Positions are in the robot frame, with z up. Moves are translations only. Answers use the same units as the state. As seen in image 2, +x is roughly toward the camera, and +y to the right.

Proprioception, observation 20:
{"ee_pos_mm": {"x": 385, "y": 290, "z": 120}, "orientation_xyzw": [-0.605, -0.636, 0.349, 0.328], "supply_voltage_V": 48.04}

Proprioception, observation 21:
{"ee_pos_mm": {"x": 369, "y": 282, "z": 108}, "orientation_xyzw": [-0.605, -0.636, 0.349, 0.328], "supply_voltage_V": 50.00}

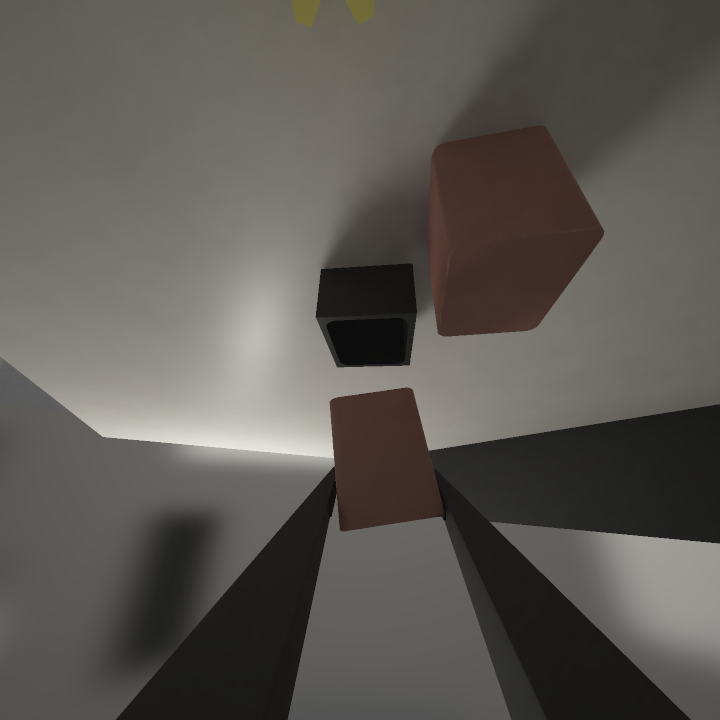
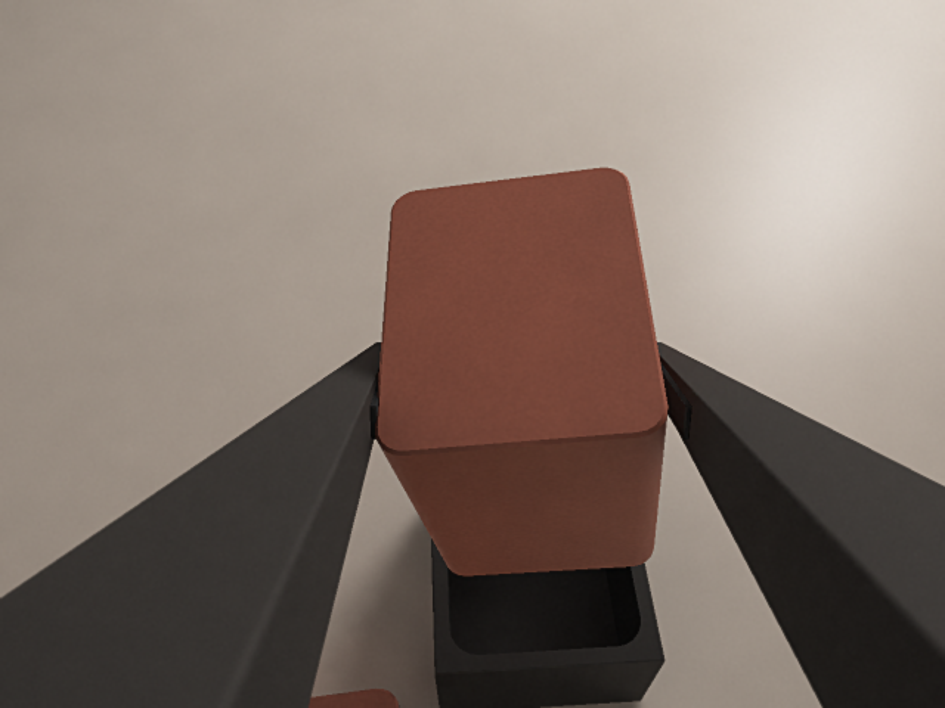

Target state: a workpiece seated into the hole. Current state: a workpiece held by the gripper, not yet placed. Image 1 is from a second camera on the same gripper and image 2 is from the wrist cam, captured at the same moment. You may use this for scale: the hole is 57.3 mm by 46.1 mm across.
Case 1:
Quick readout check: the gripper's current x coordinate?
369 mm
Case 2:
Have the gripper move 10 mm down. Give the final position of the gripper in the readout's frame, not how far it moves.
{"x": 369, "y": 282, "z": 98}
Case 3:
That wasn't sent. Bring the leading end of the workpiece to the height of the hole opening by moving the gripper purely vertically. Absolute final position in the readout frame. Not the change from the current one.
{"x": 369, "y": 282, "z": 65}
